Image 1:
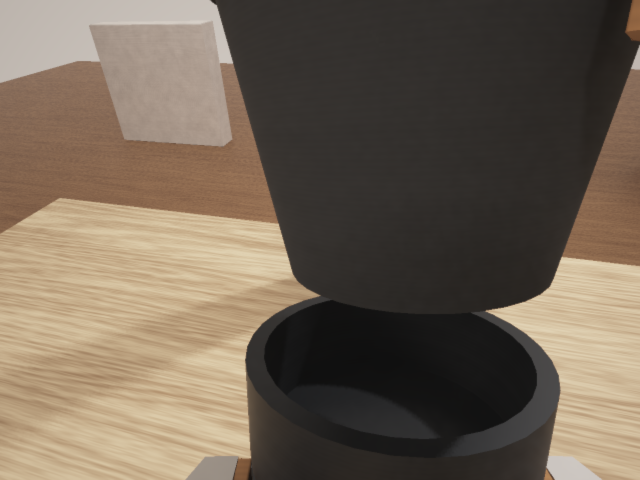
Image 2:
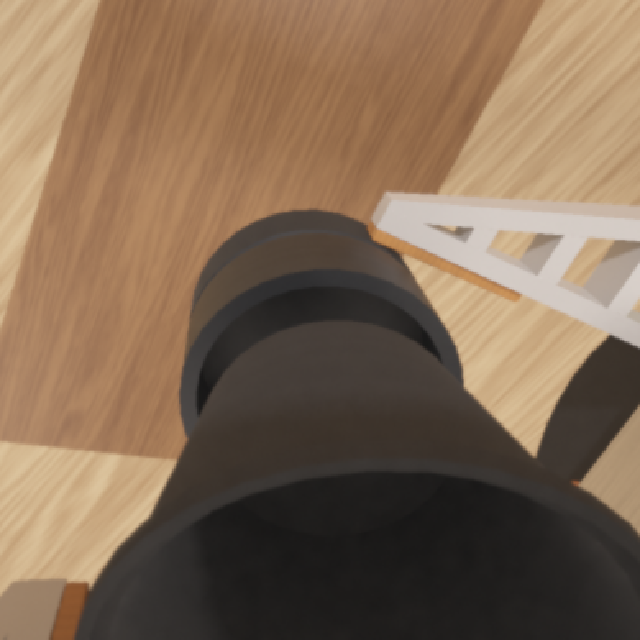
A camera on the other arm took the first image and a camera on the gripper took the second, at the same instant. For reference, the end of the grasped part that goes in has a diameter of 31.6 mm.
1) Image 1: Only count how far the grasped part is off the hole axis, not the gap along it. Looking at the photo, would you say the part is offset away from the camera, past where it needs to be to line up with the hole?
Yes
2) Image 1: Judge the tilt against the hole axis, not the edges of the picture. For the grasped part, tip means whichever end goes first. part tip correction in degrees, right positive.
-2.6
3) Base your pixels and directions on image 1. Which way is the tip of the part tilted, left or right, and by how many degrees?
Right, 2.6 degrees
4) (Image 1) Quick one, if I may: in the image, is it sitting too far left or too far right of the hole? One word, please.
right
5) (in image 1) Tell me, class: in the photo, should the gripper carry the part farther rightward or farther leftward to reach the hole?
It should carry it farther leftward.
